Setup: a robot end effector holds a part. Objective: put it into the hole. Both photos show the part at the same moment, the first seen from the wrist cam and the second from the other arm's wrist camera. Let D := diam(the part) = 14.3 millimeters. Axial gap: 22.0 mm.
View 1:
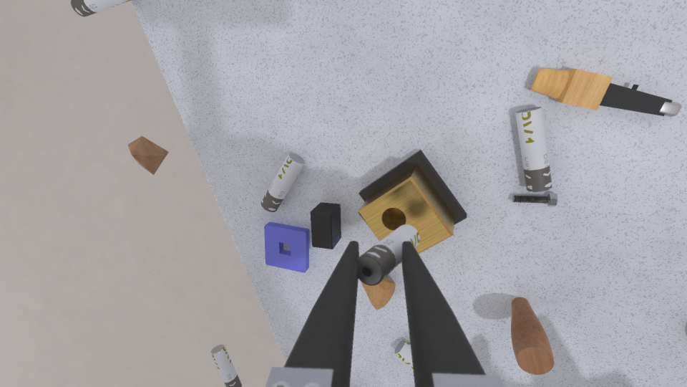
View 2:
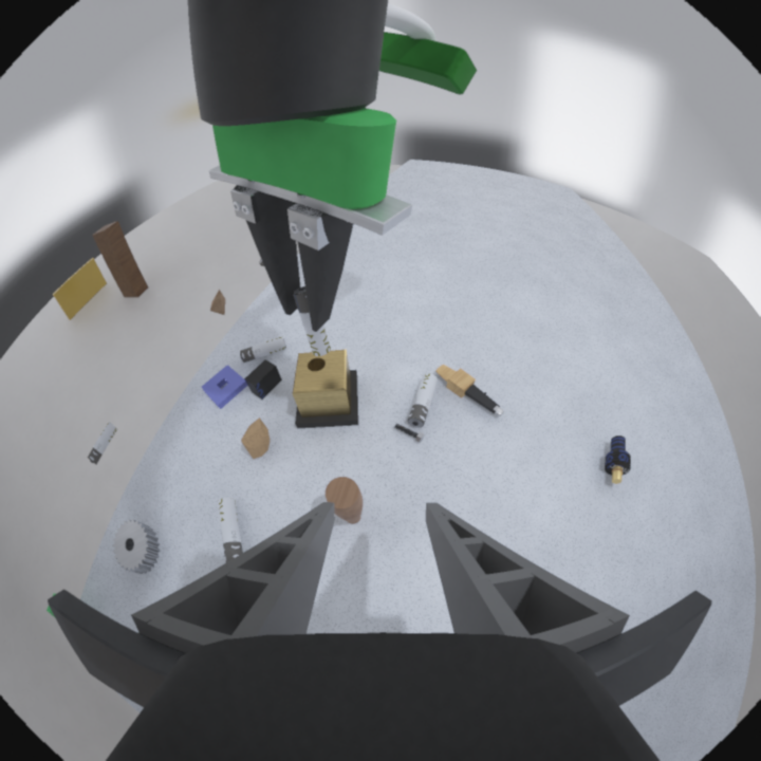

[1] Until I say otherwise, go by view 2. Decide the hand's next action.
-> Tilt the part's tail end 4° right and 13° to the near side, pivoting on its tip. Move the part 6.8 mm left and 9.5 mm to the far side. Then slide it straight in.
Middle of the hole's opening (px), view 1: (393, 219)
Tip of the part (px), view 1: (407, 236)
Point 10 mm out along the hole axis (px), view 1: (390, 225)
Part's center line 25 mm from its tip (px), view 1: (390, 251)
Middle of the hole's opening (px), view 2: (316, 364)
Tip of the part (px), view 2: (321, 350)
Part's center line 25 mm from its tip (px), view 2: (312, 321)
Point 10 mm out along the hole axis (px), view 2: (314, 355)
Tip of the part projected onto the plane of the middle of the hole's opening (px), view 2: (326, 370)
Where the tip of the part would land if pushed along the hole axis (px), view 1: (412, 221)
